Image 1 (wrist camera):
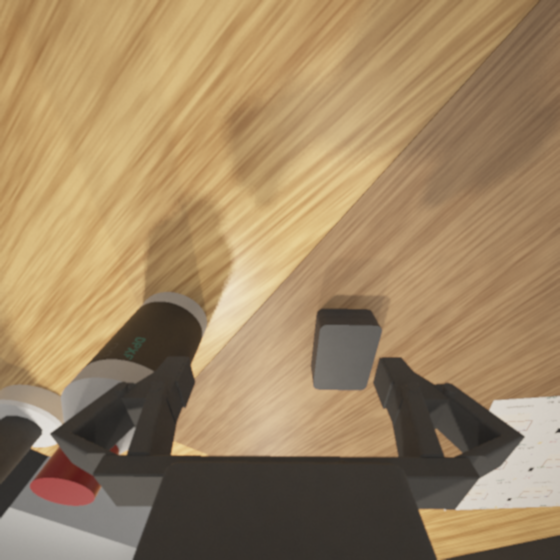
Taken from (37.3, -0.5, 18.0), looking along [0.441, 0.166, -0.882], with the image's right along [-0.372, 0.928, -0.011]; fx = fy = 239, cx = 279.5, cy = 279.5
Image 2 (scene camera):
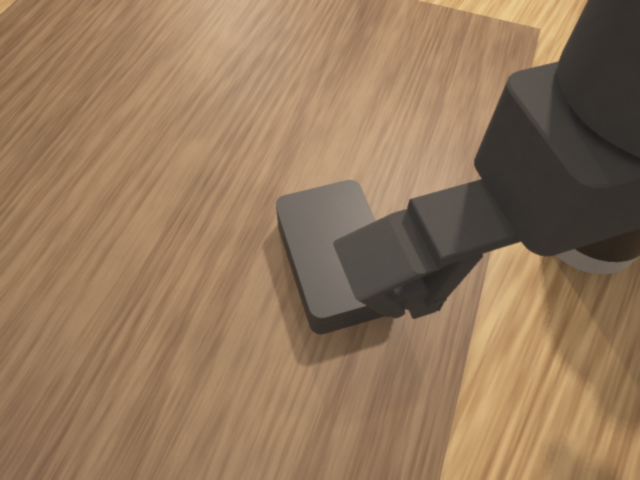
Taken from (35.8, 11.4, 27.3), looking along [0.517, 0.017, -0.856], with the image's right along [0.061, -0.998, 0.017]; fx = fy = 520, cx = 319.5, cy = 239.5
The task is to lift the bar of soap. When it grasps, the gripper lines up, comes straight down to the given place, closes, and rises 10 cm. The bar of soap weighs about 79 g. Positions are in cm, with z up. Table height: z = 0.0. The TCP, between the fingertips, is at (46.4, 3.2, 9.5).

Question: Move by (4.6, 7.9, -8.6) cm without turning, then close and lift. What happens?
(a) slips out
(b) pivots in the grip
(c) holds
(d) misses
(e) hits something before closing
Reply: c

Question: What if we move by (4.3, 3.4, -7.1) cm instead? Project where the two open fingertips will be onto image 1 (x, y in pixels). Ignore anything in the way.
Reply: (247, 346) and (354, 346)

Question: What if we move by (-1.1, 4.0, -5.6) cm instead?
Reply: (276, 313) and (405, 313)

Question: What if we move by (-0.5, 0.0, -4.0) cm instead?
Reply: (214, 315) and (358, 314)

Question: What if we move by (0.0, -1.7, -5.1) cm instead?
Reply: (192, 303) and (328, 303)

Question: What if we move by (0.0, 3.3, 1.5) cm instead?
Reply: (249, 413) and (446, 414)

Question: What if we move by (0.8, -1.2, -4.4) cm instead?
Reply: (193, 321) and (331, 321)

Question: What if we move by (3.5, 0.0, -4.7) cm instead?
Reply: (203, 349) and (328, 349)

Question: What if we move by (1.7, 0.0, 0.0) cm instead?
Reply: (186, 390) and (358, 390)
